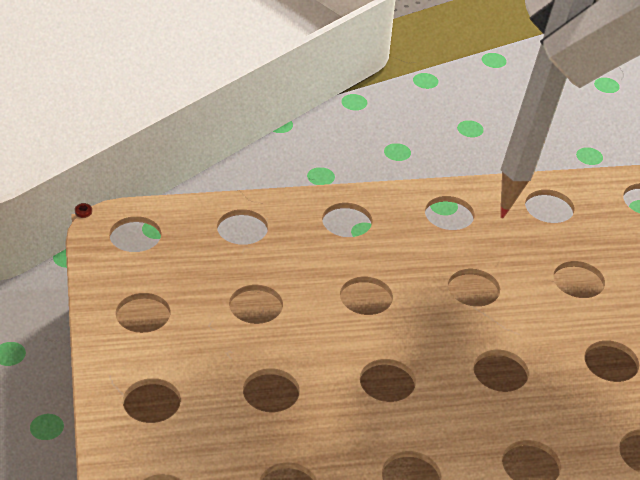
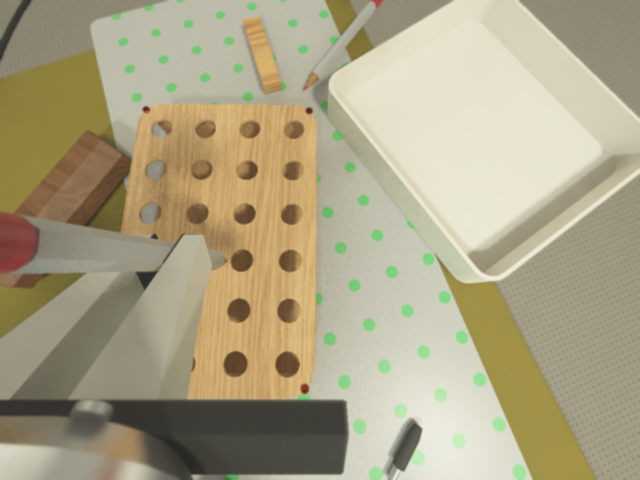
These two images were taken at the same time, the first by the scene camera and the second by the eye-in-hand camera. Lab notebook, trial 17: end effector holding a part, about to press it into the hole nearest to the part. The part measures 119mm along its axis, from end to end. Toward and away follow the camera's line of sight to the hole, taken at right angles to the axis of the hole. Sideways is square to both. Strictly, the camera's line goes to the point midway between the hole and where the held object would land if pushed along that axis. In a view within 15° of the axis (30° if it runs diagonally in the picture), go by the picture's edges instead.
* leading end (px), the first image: (502, 217)
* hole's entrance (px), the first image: (474, 287)
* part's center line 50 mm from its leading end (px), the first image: (552, 65)
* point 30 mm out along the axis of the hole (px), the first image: (489, 208)
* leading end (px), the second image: (226, 261)
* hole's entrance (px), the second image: (241, 260)
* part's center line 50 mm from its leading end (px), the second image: (182, 257)
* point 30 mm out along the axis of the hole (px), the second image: (226, 252)
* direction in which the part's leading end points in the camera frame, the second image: [-0.01, 0.10, 1.00]
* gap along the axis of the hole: 27 mm
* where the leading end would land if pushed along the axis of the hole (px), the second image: (240, 266)
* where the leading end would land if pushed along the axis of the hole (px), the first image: (488, 287)
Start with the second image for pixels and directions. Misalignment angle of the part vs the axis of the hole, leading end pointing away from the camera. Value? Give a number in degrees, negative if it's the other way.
2.6
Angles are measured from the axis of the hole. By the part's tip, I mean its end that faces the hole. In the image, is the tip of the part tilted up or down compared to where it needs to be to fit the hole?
up
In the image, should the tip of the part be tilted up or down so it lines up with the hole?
down
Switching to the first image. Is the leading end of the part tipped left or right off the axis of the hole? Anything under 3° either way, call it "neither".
left
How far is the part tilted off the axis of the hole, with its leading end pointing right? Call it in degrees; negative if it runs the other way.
-5.5
